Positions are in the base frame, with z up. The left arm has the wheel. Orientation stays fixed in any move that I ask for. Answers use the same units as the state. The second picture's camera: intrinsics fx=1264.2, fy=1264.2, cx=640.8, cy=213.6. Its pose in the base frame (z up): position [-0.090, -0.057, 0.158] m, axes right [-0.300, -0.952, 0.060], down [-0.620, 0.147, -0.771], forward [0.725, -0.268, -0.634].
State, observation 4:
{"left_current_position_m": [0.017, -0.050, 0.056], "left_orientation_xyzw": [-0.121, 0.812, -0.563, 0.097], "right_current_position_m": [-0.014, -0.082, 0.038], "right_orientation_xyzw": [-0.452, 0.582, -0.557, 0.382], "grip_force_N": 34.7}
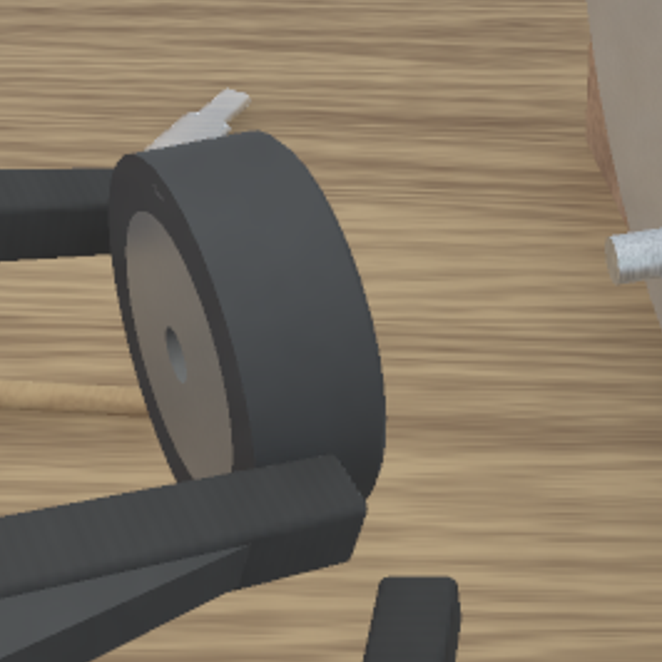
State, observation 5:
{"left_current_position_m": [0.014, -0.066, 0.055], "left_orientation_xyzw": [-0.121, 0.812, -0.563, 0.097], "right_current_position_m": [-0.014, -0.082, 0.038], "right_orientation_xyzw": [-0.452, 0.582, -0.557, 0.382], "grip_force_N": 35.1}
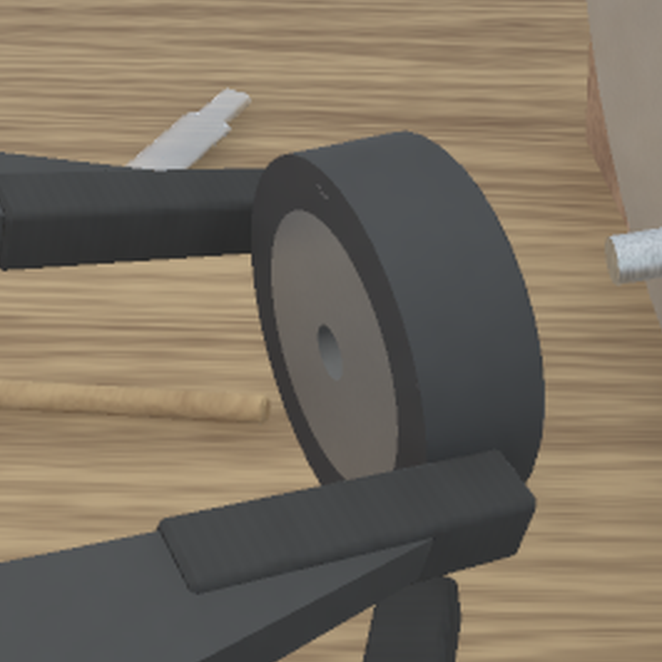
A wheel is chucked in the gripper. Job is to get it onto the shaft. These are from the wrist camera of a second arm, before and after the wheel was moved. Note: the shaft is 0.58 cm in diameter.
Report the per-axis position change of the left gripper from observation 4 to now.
[-0.003, -0.016, -0.001]
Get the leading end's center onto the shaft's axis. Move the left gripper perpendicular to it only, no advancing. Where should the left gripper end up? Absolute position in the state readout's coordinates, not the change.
[0.014, -0.066, 0.060]
